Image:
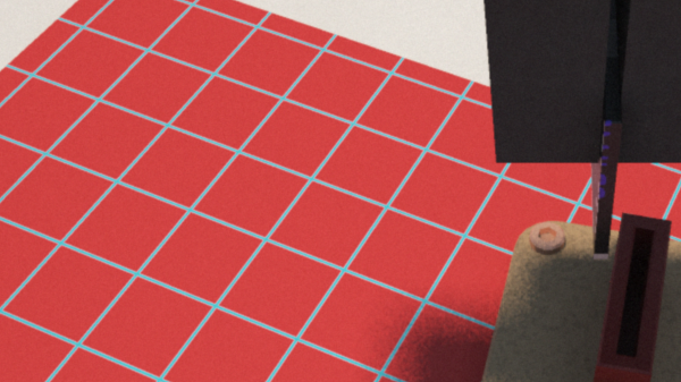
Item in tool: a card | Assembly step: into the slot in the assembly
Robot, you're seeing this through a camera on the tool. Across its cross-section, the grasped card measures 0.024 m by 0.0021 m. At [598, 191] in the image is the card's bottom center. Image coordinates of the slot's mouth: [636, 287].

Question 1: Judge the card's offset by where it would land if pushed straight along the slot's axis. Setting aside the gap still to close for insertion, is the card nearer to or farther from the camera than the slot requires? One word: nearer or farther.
farther
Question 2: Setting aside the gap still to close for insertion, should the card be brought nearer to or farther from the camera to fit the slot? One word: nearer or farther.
nearer
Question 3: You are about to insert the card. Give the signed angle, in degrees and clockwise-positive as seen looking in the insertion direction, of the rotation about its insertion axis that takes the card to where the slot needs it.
+10°
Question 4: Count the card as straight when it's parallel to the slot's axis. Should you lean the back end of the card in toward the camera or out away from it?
away
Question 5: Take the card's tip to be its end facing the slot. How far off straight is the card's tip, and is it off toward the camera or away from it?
6°, away from the camera
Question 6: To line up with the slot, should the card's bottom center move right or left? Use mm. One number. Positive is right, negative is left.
+8
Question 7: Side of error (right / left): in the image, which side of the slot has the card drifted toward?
Left
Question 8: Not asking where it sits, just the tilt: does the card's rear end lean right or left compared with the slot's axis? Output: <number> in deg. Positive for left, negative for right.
+2
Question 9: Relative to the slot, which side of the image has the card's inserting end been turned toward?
Right
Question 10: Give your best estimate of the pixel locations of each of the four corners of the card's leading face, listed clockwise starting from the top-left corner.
[590, 128], [603, 128], [607, 259], [593, 259]
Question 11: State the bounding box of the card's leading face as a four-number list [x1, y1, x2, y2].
[590, 128, 607, 259]
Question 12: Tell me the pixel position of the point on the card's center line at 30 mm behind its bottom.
[609, 57]
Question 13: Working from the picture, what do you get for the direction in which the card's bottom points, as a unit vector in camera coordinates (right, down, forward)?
[-0.01, 0.52, 0.85]
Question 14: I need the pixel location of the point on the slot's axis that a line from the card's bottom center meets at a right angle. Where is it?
[647, 233]
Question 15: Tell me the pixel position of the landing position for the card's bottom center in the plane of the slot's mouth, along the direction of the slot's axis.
[590, 247]
